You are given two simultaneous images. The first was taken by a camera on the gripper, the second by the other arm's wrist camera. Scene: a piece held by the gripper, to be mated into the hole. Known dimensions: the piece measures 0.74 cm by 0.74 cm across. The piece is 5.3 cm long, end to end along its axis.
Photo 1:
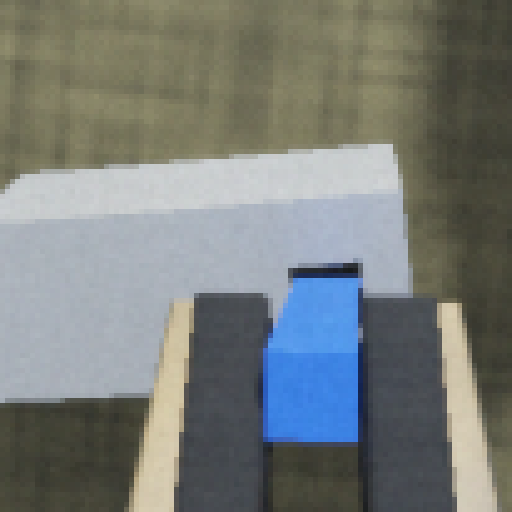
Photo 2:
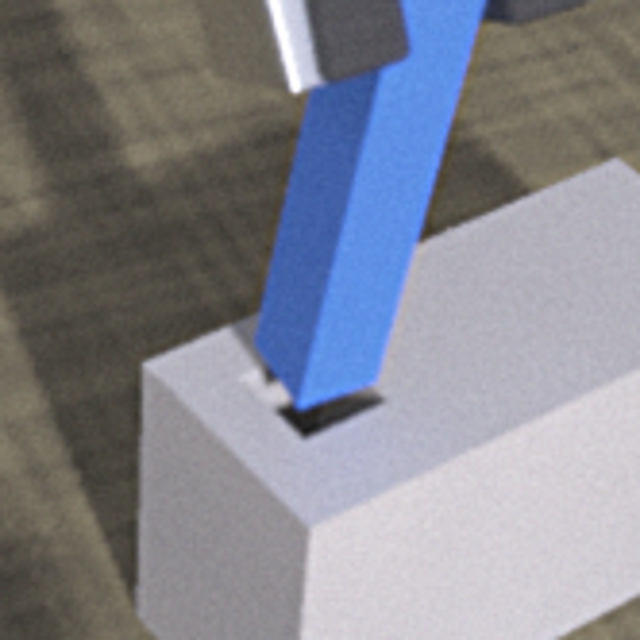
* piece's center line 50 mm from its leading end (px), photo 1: (312, 389)
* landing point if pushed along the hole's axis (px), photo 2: (313, 386)
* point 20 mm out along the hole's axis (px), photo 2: (331, 193)
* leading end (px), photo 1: (327, 309)
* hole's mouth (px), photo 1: (327, 300)
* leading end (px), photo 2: (314, 362)
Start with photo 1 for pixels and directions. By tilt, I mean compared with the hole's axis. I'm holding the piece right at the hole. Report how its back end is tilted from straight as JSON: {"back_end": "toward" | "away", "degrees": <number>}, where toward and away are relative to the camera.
{"back_end": "toward", "degrees": 9.5}
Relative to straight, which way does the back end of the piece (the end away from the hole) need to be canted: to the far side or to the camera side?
Far side
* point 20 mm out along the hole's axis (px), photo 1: (326, 355)
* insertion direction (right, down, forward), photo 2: [-0.04, 0.74, 0.67]
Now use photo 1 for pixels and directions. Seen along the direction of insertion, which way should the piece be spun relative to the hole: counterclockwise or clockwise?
It should be spun counterclockwise.
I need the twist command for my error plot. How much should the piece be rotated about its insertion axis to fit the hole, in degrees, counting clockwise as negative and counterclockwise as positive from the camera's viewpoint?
6.2°
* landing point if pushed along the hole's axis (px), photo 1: (327, 303)
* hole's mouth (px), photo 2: (315, 388)
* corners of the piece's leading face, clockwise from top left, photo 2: (253, 343), (331, 318), (376, 382), (297, 408)
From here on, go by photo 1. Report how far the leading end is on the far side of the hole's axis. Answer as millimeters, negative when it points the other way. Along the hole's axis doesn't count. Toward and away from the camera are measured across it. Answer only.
0.3
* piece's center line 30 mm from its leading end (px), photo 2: (382, 93)
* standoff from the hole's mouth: 2.5 mm
